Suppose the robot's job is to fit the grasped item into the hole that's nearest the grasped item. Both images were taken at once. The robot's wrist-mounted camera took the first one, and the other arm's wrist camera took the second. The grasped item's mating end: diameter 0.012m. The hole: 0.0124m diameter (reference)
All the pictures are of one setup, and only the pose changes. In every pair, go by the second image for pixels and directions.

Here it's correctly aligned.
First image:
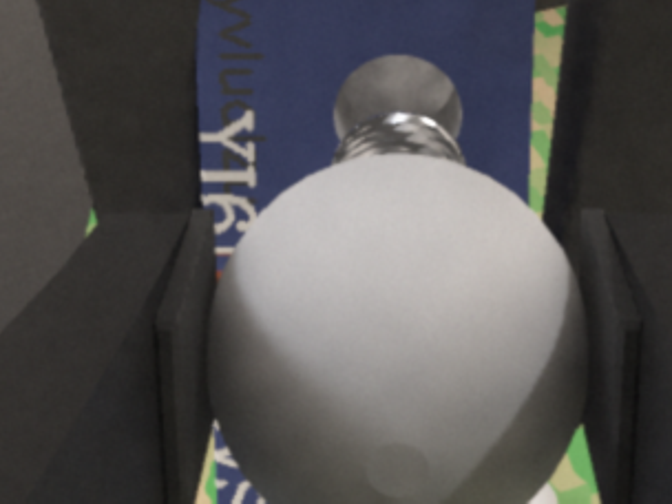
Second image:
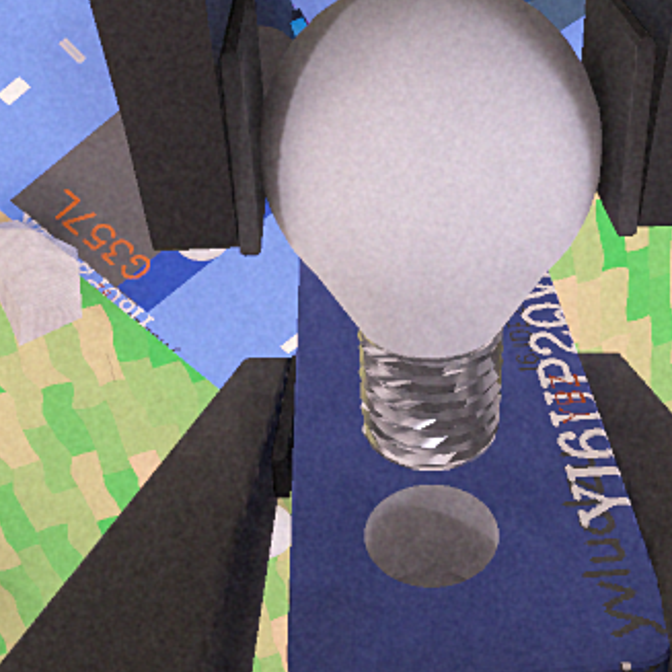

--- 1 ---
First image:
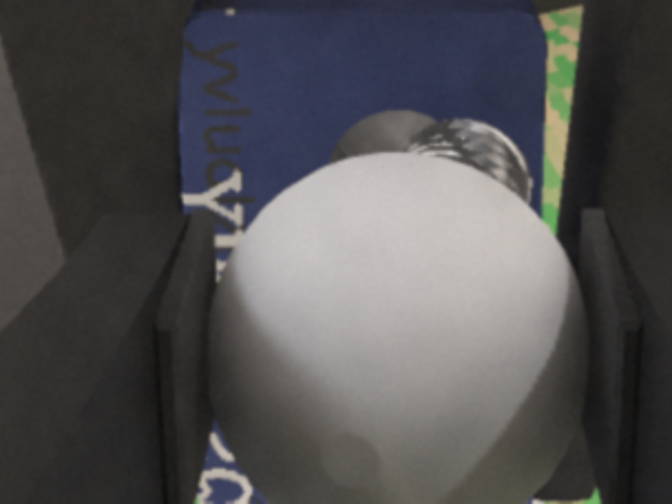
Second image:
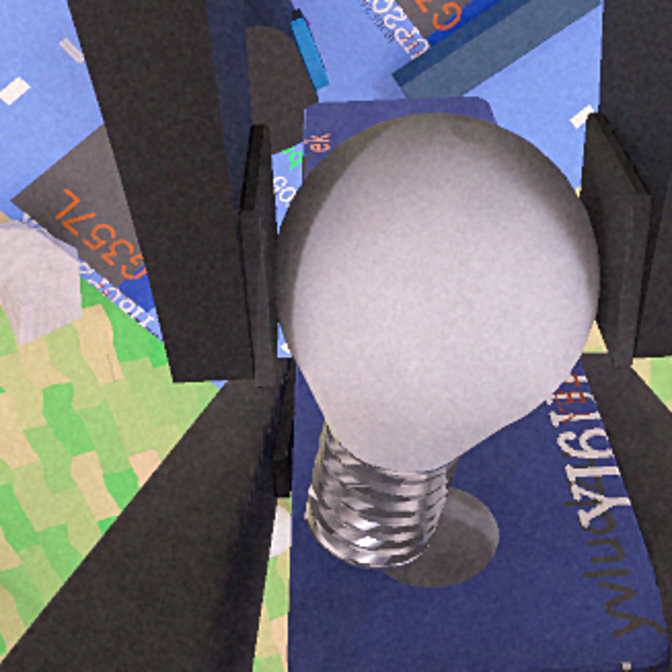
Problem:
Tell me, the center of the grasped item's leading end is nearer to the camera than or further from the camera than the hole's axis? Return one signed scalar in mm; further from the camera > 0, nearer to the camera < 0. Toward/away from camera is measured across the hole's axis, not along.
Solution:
-1
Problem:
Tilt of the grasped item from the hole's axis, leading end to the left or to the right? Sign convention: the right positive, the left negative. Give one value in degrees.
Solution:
-12.9
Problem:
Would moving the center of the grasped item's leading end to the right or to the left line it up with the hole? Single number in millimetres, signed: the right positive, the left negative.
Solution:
6
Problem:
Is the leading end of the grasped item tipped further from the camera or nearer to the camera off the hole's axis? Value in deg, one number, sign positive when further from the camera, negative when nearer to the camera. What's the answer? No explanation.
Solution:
0.5
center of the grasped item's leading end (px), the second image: [369, 520]
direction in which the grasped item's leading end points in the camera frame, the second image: [-0.22, 0.85, 0.48]
